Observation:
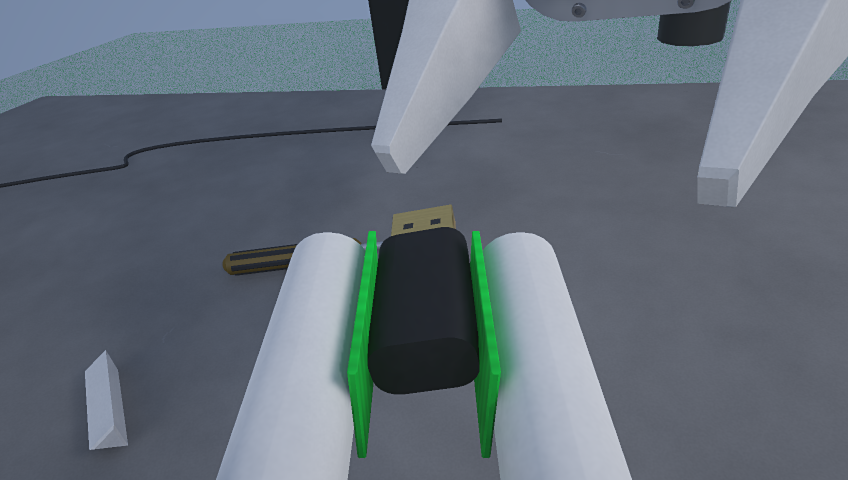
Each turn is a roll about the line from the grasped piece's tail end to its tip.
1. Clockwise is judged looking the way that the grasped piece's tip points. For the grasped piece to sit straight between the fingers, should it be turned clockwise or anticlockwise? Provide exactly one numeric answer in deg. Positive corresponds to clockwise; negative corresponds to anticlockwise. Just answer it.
11.4

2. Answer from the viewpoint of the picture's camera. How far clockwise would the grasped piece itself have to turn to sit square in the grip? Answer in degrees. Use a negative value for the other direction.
11.4

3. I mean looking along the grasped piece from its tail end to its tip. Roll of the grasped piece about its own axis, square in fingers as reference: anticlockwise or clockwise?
anticlockwise

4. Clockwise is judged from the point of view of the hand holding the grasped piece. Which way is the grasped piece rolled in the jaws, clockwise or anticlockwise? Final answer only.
anticlockwise
